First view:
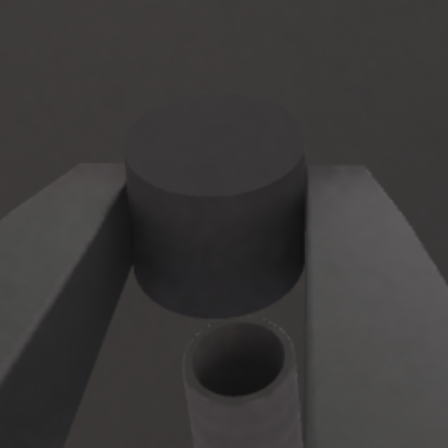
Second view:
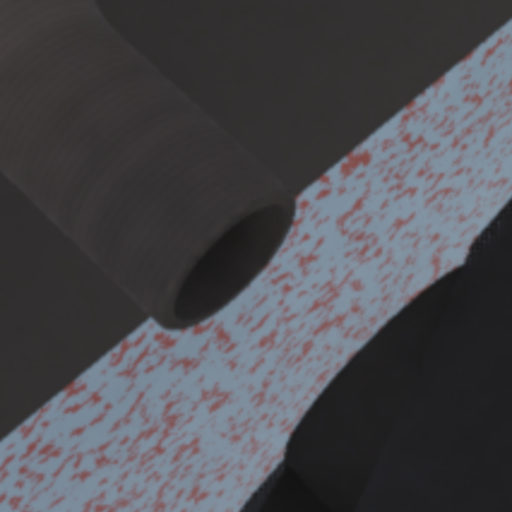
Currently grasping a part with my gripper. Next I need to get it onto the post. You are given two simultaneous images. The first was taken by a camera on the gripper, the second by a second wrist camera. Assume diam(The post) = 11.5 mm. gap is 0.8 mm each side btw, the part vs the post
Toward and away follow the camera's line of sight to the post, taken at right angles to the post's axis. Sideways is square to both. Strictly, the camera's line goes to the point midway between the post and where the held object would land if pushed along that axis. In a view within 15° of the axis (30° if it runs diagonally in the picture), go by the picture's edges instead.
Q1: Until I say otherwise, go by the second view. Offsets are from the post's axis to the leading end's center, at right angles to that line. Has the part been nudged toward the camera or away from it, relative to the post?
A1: Away from it
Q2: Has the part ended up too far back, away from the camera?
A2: Yes
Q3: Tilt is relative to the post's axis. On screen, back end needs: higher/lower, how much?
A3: Higher, 2°
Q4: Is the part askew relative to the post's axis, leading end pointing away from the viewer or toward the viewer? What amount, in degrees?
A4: 4 deg toward
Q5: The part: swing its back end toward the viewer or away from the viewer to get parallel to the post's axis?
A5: Toward
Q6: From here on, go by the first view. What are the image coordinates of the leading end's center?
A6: (219, 259)
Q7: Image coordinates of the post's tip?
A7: (238, 358)
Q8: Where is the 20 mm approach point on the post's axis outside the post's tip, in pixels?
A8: (220, 205)
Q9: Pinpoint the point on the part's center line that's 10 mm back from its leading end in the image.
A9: (216, 176)
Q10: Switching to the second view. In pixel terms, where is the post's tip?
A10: (231, 262)
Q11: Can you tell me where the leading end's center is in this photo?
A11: (381, 359)
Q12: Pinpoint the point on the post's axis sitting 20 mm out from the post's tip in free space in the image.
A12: (462, 480)
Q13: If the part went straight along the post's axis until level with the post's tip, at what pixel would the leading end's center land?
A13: (262, 247)
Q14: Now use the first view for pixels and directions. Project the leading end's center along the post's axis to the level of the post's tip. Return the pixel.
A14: (229, 337)
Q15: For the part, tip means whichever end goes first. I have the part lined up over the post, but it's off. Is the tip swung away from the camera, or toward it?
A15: Toward the camera.
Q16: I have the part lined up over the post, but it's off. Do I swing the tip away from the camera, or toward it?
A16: Away from the camera.
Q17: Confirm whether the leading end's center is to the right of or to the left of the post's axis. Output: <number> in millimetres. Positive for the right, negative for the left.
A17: -0.7
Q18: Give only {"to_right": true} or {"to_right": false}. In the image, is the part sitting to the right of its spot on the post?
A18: {"to_right": false}
